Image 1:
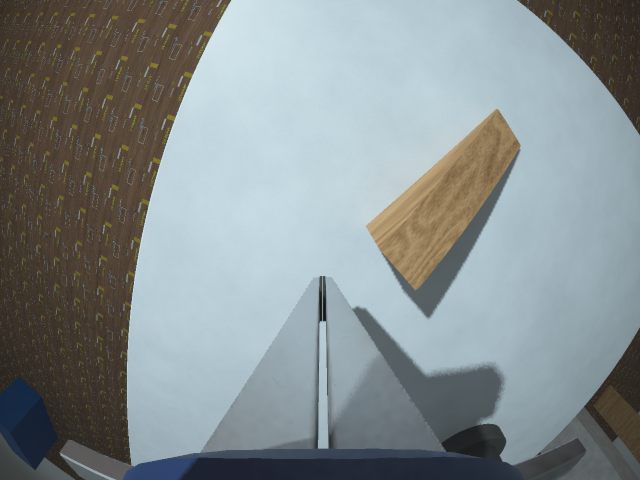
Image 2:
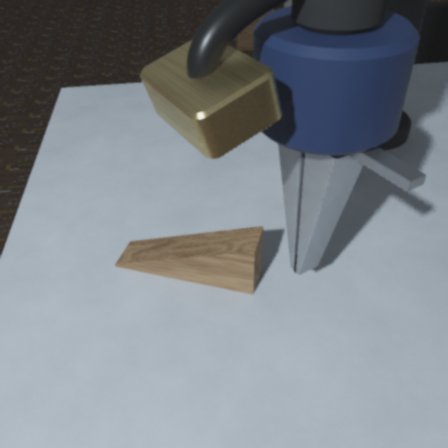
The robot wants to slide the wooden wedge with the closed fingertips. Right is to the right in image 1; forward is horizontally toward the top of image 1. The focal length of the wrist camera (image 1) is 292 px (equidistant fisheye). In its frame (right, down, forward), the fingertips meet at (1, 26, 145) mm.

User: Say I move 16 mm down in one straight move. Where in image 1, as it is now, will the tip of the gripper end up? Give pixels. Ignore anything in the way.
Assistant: (322, 278)

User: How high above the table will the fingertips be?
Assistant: 22 mm

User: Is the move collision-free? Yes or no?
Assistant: Yes

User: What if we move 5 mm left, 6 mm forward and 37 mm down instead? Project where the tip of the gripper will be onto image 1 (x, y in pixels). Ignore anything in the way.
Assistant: (314, 255)

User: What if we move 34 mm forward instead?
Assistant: (322, 224)

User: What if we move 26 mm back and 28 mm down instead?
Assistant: (322, 307)

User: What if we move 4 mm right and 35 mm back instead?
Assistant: (329, 346)

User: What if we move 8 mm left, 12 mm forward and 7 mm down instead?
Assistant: (307, 264)
